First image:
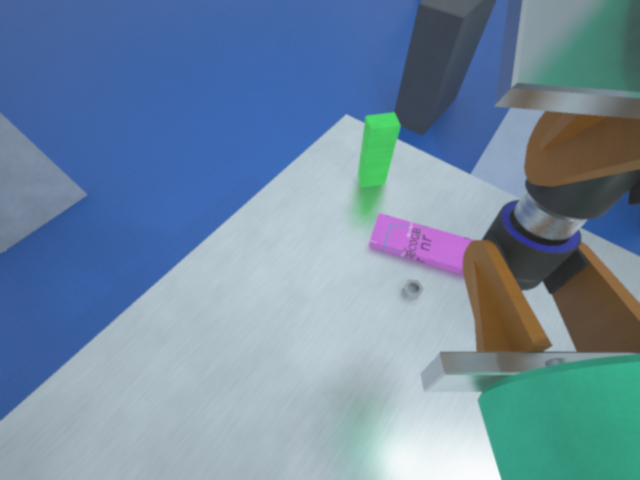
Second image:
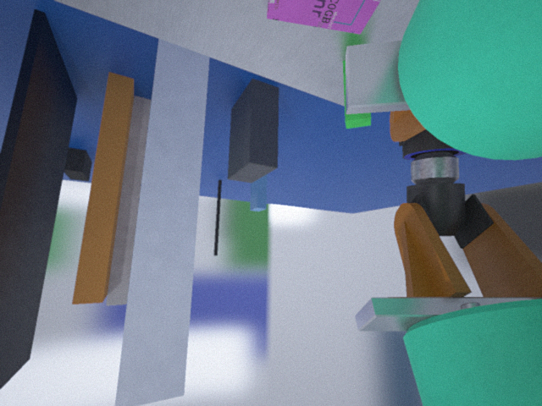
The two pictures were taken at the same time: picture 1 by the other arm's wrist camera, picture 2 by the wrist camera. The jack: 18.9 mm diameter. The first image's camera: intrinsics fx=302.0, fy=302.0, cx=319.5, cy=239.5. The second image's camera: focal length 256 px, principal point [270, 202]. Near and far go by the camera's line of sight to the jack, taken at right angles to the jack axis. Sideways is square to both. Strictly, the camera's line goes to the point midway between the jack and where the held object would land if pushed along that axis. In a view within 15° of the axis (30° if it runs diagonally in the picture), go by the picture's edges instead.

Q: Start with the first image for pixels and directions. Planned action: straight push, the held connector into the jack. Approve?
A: Yes. It's lined up and straight, so guide it straight in.
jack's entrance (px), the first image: [539, 224]
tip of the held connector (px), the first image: [539, 224]
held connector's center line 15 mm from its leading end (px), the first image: [566, 190]
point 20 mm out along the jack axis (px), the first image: [577, 177]
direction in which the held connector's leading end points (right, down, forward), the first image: [0.00, 0.64, 0.77]
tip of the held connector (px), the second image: [433, 155]
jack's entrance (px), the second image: [433, 154]
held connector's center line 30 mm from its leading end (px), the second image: [434, 220]
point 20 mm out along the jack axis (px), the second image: [434, 198]
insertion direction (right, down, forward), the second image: [0.00, -1.00, 0.03]
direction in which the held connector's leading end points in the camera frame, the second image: [0.00, -1.00, 0.03]
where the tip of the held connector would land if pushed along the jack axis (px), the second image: [433, 154]
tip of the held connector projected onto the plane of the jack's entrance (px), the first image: [539, 224]
